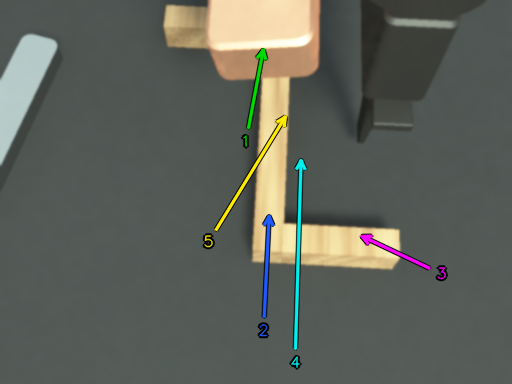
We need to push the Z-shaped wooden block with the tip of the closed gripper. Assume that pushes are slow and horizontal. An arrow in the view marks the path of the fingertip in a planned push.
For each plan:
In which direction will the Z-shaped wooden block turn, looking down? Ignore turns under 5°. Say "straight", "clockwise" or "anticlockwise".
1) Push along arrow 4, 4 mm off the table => anticlockwise
